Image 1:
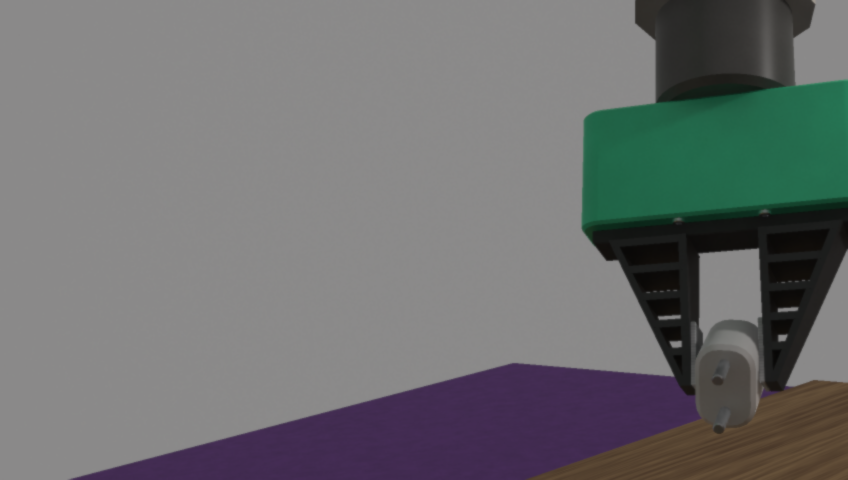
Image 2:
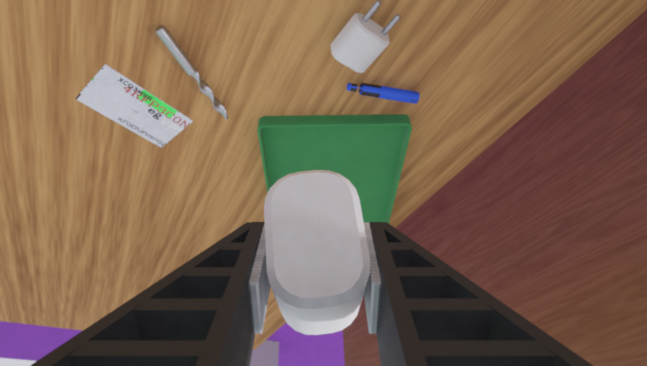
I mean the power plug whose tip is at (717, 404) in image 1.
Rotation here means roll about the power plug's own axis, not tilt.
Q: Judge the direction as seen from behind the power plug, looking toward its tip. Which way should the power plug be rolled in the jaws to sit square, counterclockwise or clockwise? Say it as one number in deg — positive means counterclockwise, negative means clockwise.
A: -6
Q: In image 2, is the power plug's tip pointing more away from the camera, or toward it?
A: away
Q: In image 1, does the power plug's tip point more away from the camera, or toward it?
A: toward
